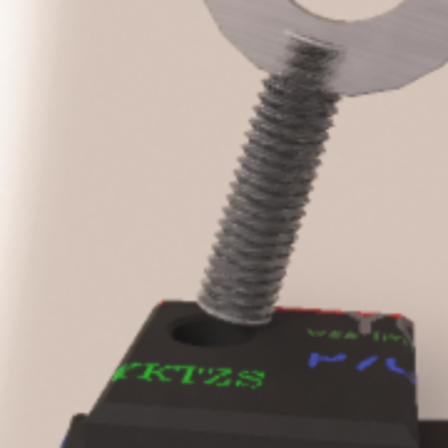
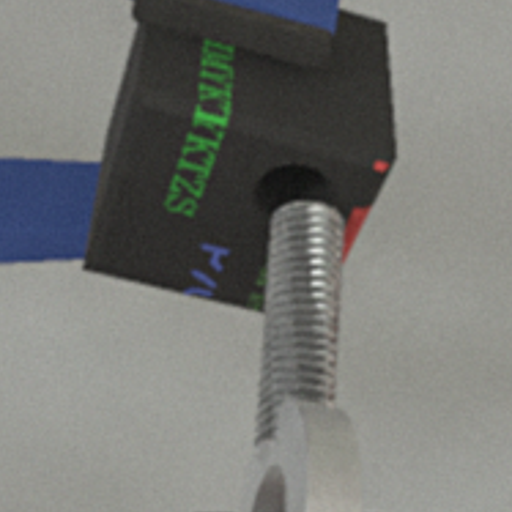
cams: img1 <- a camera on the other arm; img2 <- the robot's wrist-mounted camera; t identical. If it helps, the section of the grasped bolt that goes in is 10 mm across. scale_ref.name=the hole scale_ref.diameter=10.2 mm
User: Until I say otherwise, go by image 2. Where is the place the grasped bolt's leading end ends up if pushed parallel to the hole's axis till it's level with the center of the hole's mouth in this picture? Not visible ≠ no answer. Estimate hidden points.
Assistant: (308, 212)
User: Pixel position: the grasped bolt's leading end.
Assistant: (308, 220)
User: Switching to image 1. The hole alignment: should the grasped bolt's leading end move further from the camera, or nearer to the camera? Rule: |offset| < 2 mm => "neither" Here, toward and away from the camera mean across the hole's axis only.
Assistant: Nearer
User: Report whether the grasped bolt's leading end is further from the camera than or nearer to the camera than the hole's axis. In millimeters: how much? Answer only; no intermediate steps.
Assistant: 2.5 mm further
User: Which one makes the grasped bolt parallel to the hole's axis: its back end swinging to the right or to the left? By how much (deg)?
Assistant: 15.2° left
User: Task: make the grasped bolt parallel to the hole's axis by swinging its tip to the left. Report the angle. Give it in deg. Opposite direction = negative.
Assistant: -15.2
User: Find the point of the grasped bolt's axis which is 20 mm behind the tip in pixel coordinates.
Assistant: (280, 157)
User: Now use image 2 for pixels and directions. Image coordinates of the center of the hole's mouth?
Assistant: (293, 196)
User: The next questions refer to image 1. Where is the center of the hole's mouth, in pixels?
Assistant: (212, 329)
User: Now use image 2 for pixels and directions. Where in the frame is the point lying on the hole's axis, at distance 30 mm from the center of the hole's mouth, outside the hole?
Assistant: (291, 362)
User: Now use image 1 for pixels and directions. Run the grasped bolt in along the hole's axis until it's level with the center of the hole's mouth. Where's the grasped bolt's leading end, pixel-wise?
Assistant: (233, 322)
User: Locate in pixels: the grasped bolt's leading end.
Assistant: (233, 310)
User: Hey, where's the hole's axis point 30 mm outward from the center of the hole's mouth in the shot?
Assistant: (215, 82)
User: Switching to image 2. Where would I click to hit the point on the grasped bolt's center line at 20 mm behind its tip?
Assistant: (299, 351)
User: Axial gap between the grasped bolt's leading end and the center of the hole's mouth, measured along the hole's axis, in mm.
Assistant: 1.6 mm
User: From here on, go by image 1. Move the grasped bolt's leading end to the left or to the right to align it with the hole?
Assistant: Left
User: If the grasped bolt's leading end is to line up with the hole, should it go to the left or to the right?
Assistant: Left
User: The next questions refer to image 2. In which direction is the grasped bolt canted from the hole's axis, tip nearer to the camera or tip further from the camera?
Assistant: Nearer
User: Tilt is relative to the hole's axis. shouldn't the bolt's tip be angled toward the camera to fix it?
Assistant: no
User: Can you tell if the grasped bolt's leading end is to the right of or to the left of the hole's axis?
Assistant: Right
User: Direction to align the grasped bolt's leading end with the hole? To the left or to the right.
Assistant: Left
